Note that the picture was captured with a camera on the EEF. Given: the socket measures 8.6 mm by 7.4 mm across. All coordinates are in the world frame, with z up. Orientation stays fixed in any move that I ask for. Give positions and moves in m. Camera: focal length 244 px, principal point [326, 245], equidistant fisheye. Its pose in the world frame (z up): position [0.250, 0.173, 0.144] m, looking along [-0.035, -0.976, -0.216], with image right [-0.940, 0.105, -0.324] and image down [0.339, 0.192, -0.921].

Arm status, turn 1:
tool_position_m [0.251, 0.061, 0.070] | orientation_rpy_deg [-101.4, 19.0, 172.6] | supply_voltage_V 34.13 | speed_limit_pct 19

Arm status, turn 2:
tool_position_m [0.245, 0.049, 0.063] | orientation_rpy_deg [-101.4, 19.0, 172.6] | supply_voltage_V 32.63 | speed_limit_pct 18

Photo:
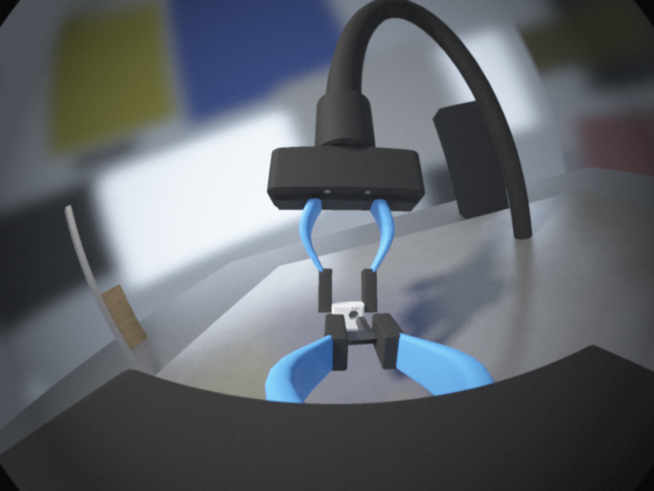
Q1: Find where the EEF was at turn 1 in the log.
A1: [0.251, 0.061, 0.070]
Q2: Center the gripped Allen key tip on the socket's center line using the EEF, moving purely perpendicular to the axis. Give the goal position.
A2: [0.248, 0.049, 0.062]
